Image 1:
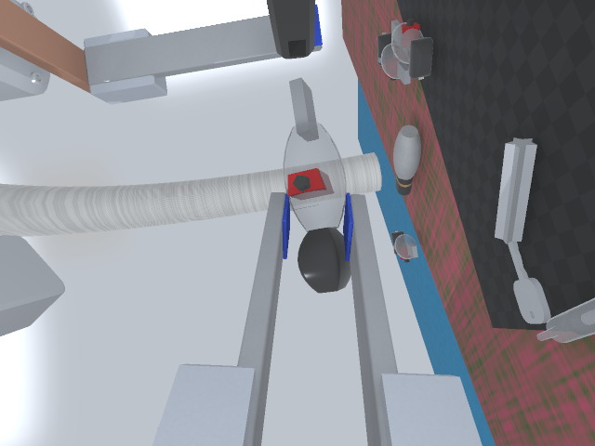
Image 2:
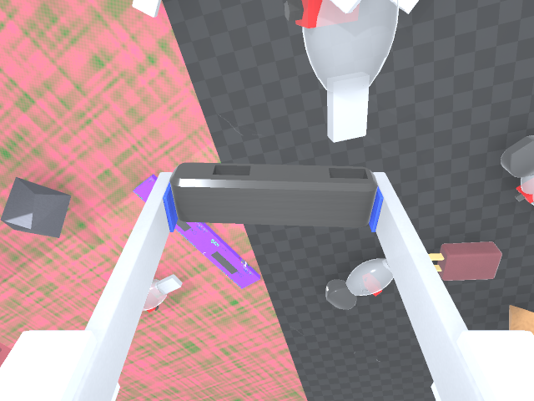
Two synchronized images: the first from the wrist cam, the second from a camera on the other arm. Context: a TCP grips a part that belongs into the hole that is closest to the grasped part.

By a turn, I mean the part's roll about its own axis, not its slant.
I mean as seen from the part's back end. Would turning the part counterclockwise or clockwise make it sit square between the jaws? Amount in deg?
18° clockwise
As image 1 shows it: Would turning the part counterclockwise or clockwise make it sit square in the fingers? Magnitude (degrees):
18° clockwise
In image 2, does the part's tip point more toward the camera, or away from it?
Away
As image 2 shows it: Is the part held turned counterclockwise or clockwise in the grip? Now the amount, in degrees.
18° counterclockwise
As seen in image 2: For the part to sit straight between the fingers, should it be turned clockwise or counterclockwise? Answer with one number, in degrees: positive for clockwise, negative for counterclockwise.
18
